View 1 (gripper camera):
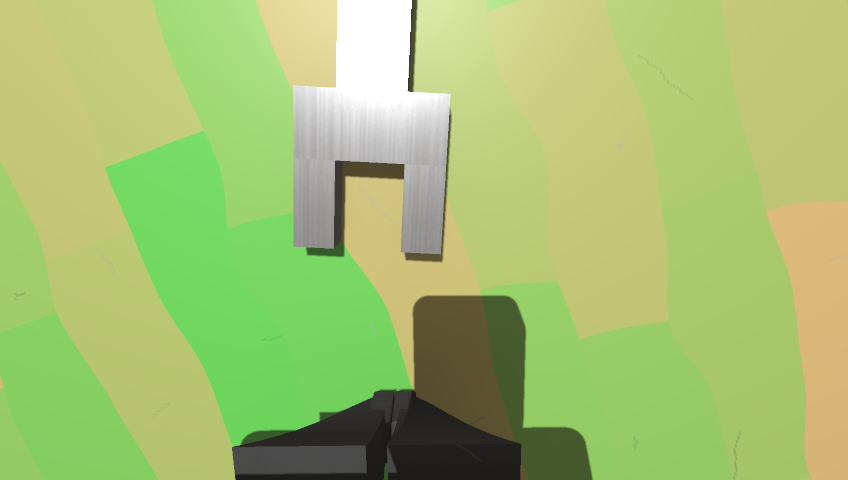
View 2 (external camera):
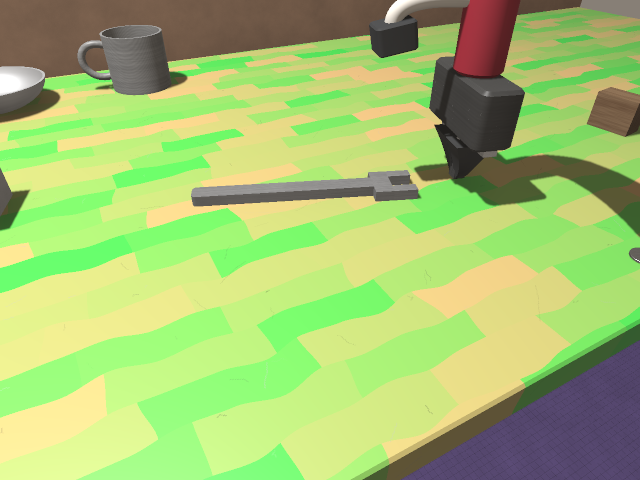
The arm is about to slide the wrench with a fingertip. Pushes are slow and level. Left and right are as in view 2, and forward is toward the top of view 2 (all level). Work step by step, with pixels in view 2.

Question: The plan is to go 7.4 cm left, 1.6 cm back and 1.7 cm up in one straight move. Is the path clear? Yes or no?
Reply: Path of the gripper's tip: (456, 175) to (385, 167)
Height above the table: 0.6 cm to 2.3 cm
Nothing is in the way.
Answer: Yes
